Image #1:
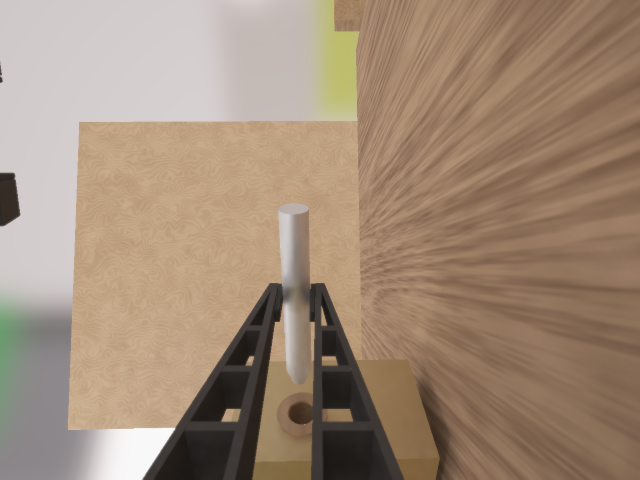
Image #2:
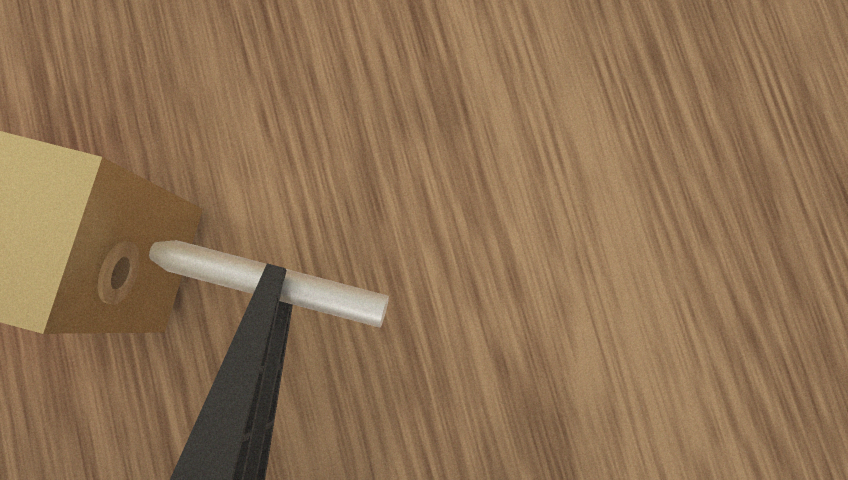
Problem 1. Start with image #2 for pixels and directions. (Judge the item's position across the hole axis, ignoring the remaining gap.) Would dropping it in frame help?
Yes
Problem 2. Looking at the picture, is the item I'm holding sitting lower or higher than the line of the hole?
higher
